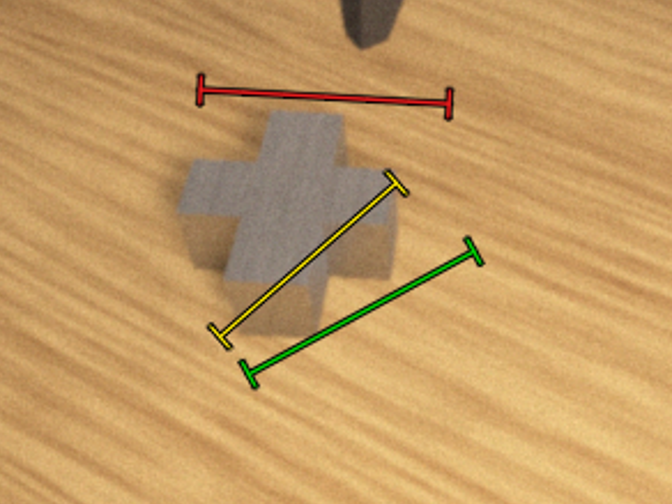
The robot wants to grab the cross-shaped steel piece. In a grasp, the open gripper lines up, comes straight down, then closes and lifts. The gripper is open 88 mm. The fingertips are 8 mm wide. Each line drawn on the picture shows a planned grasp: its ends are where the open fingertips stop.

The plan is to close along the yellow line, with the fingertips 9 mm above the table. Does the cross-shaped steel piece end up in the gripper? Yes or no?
Yes
